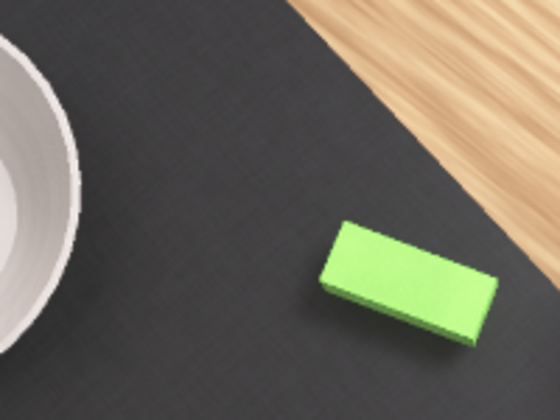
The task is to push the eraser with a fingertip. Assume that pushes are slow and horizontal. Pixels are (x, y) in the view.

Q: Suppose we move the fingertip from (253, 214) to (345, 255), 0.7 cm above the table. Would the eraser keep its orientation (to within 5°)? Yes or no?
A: Yes
